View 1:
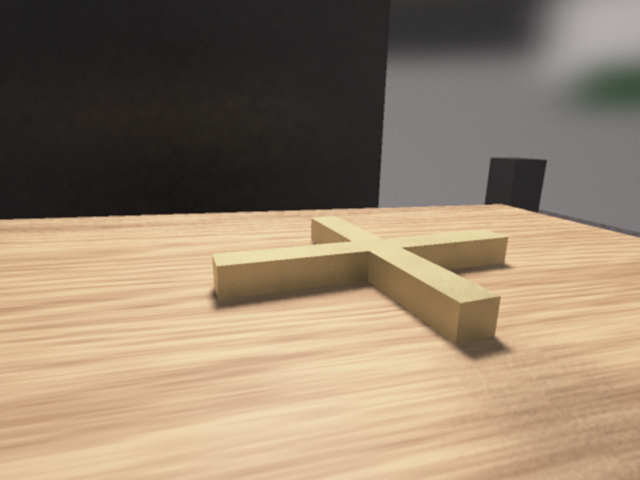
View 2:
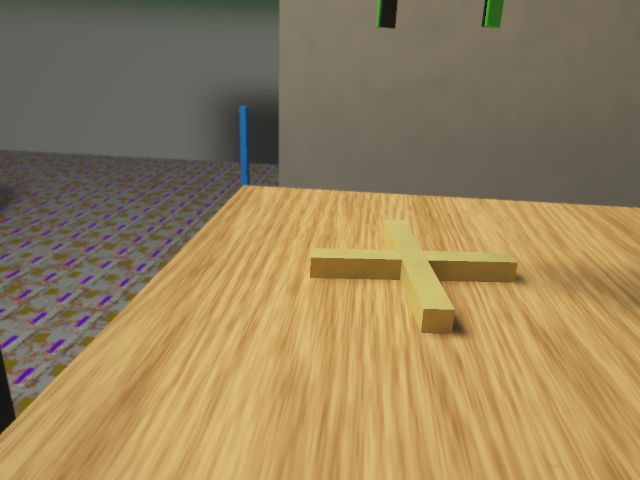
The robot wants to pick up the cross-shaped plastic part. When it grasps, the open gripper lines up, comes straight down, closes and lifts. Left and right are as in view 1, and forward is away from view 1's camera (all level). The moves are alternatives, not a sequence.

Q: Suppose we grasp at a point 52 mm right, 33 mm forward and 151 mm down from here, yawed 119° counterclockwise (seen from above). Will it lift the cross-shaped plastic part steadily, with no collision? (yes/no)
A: no

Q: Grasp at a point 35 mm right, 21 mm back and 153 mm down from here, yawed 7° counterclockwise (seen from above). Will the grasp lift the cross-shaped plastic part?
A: No.

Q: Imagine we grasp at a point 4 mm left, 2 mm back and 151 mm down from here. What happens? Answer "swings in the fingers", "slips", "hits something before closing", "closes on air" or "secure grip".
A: secure grip

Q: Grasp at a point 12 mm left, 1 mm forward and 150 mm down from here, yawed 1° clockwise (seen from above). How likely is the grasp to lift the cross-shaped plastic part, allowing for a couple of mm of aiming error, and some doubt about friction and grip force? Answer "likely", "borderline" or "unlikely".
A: likely

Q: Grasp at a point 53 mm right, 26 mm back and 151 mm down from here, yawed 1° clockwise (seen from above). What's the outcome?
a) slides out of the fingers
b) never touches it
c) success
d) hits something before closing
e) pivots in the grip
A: b

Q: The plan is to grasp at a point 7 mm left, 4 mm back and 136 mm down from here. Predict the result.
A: The fingers miss it, and close on air.

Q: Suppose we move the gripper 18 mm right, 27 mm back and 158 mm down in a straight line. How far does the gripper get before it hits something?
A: About 146 mm

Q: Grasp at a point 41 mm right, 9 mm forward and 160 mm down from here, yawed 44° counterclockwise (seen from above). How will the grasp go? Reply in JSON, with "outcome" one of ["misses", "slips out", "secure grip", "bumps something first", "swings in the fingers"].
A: {"outcome": "bumps something first"}

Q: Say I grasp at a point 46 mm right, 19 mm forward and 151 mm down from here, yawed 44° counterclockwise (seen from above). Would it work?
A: Yes

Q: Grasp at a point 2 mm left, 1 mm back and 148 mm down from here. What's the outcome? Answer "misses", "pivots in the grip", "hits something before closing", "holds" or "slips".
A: holds

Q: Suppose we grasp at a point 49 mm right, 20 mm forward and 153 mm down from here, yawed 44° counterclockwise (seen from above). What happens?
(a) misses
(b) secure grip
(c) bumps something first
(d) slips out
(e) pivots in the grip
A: b

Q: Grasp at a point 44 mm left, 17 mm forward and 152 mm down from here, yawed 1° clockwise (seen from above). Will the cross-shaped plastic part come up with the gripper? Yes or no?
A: No
